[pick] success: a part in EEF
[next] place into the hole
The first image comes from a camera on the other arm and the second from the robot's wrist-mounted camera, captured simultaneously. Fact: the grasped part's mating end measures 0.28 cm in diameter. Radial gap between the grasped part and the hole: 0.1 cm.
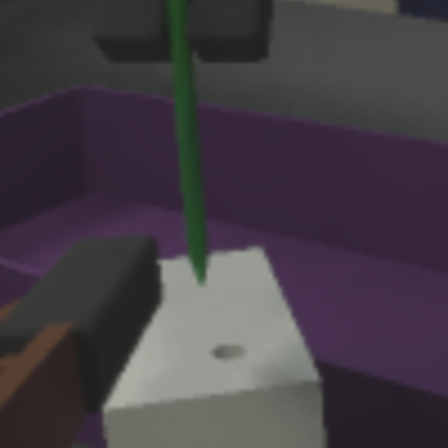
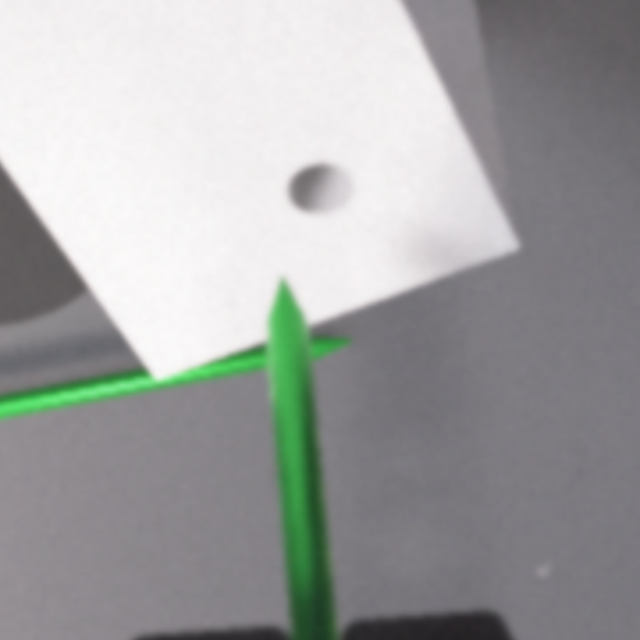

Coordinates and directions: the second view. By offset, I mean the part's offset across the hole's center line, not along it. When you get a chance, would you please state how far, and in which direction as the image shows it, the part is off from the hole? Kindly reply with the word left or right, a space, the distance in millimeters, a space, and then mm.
left 3.1 mm
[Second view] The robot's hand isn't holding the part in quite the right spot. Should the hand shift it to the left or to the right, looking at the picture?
It should shift it to the right.
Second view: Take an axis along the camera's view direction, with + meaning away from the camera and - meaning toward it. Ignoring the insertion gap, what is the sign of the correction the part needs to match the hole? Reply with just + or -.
+
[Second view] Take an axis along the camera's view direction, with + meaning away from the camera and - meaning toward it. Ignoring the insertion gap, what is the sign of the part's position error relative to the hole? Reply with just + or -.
-
